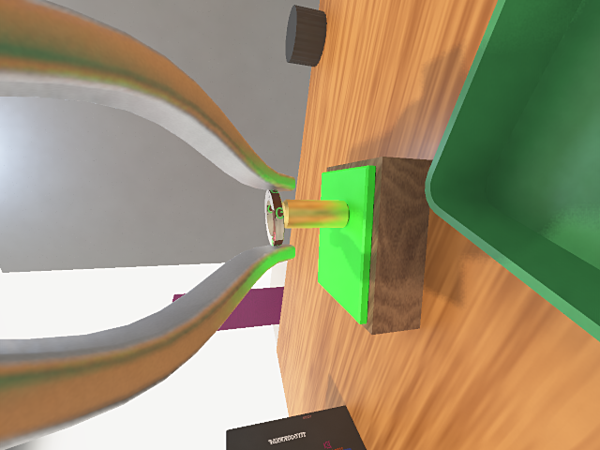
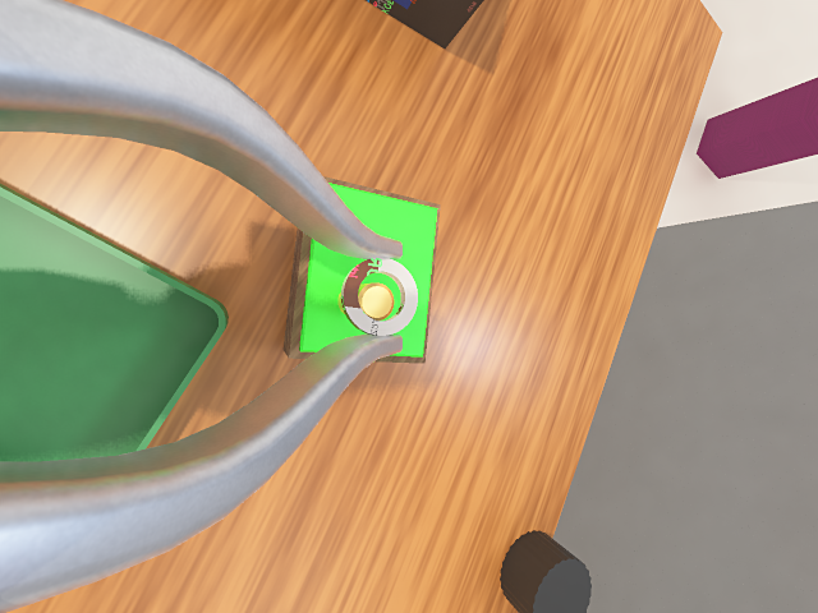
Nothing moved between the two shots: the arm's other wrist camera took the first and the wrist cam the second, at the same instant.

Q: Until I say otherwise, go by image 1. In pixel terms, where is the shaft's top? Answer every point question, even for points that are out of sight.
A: (282, 213)
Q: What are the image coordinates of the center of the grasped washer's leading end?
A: (278, 217)
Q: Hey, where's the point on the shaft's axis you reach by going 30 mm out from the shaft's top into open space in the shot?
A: (219, 213)
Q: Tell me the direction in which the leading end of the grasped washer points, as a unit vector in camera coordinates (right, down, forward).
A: [0.96, -0.08, 0.27]
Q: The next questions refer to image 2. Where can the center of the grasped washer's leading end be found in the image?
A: (378, 297)
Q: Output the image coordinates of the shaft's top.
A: (377, 302)
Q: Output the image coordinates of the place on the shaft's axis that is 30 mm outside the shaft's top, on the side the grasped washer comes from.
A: (411, 303)
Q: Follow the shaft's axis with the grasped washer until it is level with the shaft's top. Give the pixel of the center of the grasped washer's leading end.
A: (376, 297)
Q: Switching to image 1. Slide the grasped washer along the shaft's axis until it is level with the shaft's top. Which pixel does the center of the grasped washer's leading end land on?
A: (282, 217)
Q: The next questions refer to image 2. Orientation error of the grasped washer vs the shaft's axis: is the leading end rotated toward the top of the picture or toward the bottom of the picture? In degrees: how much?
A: 4.8 degrees down
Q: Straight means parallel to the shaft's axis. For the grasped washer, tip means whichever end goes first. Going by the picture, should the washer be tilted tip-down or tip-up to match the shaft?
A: tip-up
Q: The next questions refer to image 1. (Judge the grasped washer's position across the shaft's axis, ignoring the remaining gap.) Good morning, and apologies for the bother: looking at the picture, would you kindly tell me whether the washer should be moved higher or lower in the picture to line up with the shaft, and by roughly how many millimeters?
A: Higher, by 1.8 mm
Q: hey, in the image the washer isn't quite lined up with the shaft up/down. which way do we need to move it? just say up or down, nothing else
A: up
